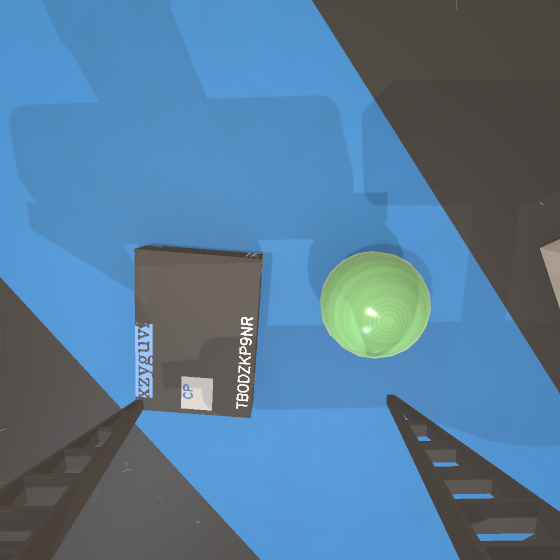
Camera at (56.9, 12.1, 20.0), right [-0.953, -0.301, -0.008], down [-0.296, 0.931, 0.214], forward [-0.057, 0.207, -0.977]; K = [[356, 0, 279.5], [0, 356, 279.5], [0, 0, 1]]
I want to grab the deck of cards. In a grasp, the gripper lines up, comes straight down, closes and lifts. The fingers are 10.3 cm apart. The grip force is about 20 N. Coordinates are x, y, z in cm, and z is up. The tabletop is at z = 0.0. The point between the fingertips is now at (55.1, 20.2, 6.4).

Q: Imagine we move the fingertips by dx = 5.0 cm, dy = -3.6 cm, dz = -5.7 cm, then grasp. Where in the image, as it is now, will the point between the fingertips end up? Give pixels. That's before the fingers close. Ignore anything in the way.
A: (202, 263)

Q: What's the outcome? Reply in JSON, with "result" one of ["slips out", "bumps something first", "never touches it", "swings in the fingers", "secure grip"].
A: {"result": "secure grip"}
